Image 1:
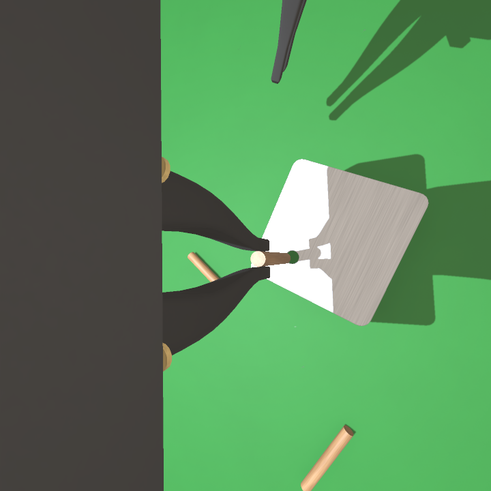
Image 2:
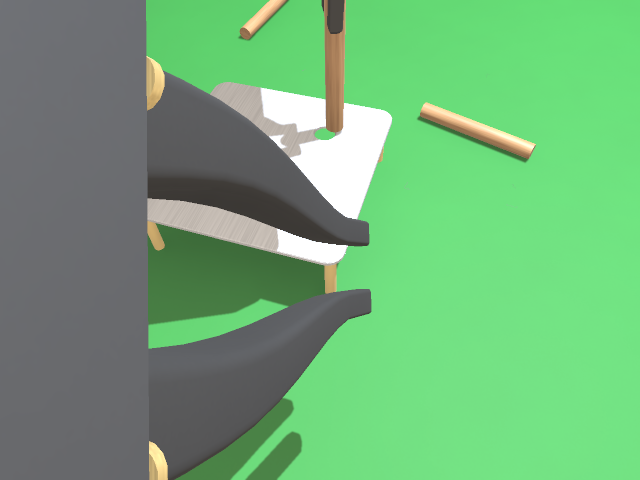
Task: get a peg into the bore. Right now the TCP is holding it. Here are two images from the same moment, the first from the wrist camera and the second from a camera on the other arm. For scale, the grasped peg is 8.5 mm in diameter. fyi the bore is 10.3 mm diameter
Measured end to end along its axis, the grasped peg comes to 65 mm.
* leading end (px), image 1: [285, 258]
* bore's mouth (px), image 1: [292, 257]
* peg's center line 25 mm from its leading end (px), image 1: [276, 258]
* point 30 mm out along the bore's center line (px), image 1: [283, 257]
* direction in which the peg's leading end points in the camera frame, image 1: [0.38, 0.04, 0.93]
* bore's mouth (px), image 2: [324, 132]
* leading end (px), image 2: [334, 126]
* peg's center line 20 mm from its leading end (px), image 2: [334, 91]
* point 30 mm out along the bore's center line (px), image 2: [323, 79]
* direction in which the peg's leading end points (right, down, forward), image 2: [0.02, 0.61, 0.79]
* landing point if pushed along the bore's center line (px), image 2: [334, 130]
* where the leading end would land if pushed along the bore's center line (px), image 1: [285, 258]
